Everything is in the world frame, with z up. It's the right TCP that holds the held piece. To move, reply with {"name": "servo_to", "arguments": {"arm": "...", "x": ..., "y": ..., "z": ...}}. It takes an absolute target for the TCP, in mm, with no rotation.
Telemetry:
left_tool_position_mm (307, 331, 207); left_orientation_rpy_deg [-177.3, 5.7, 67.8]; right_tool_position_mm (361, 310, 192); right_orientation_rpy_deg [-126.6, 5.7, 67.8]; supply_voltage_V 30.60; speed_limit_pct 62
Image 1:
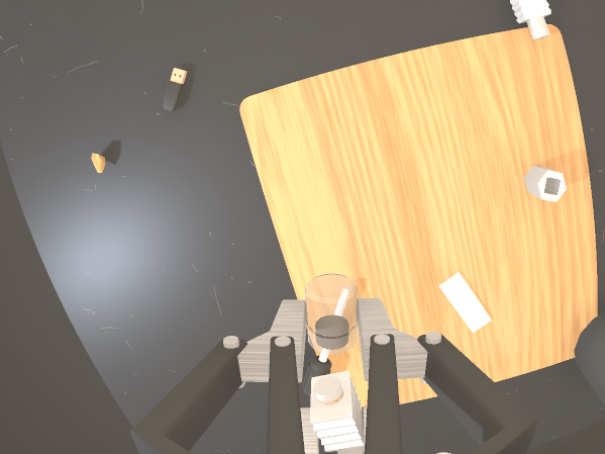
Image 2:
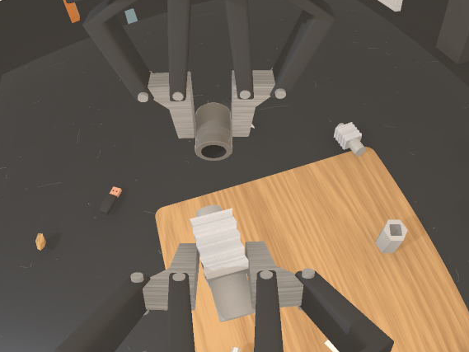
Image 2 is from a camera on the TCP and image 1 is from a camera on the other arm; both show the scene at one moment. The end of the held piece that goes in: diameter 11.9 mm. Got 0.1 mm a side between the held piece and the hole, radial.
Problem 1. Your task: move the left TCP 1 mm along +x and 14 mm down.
{"name": "servo_to", "arguments": {"arm": "left", "x": 308, "y": 331, "z": 193}}

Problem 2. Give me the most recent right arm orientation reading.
[-126.6, 5.7, 67.8]
